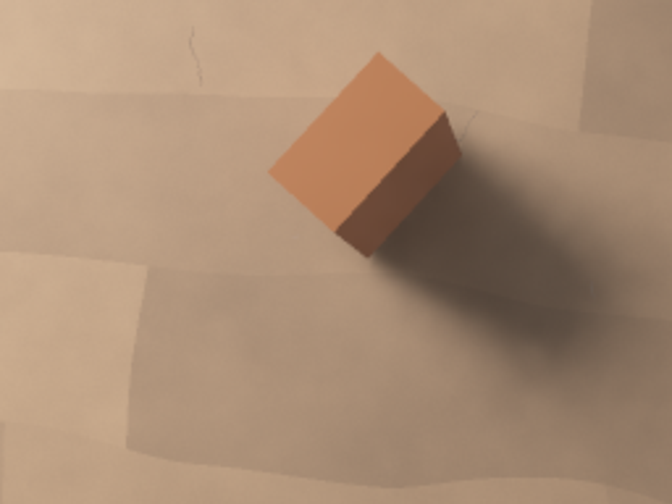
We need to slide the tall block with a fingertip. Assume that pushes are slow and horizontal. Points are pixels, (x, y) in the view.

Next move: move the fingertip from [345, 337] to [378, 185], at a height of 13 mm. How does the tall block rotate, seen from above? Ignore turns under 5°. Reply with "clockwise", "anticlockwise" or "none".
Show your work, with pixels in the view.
In the view, it goes mostly up.
The center of mass is at [372, 162]. Projected to the push's height, it's at [381, 174].
The push's line passes through the center of mass.
Pushing up, through the center of mass, slides it with almost no turn.
Answer: none
